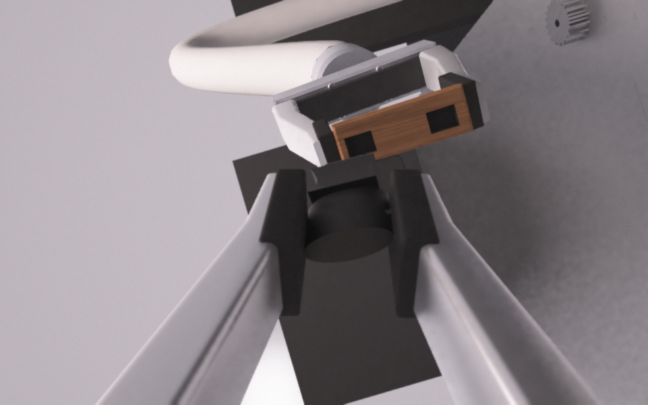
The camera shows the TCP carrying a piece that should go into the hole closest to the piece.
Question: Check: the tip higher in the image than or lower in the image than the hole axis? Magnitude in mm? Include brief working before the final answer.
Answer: Tip at x=347, y=171, hole at x=360, y=144
Gap along the axis ≈ 69.5 mm
Pushed straight in, it lands at x=356, y=148
Its miss has a component of 3.6 px down in the image
Scale that way ≈ 2.19 px/mm
Offset = 3.6 / 2.19 = 1.6 mm
So: 1.6 mm lower

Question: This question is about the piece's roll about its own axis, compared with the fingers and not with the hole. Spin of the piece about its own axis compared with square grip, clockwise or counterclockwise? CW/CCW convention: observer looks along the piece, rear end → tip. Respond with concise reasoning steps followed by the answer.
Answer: Across its tip, its midline runs from x=330, y=175 to x=365, y=166
Square in the fingers, that would run from x=329, y=171 to x=365, y=171
So it's rolled about 16° counterclockwise
So: Counterclockwise

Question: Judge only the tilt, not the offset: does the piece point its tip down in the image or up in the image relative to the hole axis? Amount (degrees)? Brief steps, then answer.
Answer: Tip at x=347, y=171
30 mm back along its center line: x=347, y=225
If it were straight, that would be at x=340, y=188
The difference has a component of 37.6 px down in the image
At about 3.76 px/mm, that's 37.6 / 3.76 = 10.0 mm
Its rear end leans asin(10.0 / 30) = 19° that way, so its tip points up in the image
So: 19 degrees up

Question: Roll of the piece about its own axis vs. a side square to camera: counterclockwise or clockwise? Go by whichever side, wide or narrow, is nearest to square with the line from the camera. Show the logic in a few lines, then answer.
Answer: Across its tip, its midline runs from x=330, y=175 to x=365, y=166
Square to the camera, that would run from x=329, y=171 to x=365, y=171
So it's rolled about 15° counterclockwise
So: Counterclockwise

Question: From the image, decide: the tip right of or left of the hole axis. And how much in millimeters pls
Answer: 1.7 mm left

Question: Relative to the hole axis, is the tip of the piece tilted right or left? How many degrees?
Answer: 4 degrees left

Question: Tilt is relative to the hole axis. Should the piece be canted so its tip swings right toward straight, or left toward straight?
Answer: Right

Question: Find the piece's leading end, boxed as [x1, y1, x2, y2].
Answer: [326, 154, 368, 186]

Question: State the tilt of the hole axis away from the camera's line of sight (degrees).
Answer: 6

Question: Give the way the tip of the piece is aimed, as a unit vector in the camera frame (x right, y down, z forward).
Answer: [0.04, -0.53, 0.85]

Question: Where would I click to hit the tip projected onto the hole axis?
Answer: x=353, y=166

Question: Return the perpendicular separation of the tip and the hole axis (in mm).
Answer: 2.4
